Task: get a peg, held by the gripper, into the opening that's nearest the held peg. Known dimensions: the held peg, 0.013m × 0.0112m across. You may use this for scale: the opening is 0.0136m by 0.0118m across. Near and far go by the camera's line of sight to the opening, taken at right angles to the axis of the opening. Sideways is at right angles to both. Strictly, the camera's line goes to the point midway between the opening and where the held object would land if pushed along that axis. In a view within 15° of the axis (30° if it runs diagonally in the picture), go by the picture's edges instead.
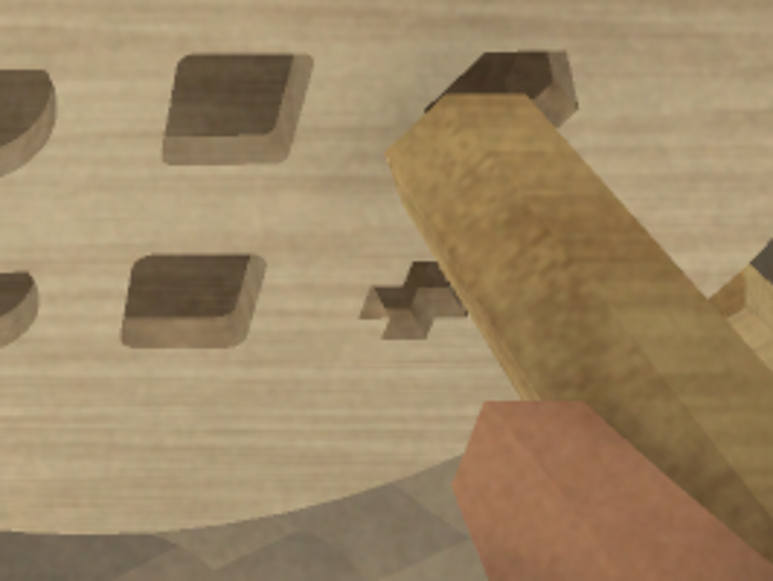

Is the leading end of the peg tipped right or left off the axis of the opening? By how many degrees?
Left, 1°
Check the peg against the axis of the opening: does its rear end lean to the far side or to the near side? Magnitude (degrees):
Near side, 1°
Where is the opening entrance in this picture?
[501, 110]
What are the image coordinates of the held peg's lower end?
[461, 152]
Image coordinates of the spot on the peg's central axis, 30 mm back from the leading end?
[670, 437]
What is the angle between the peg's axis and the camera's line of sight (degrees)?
44°
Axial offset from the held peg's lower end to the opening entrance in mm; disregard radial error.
5.8 mm
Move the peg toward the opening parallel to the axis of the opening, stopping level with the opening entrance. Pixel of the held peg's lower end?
[434, 113]
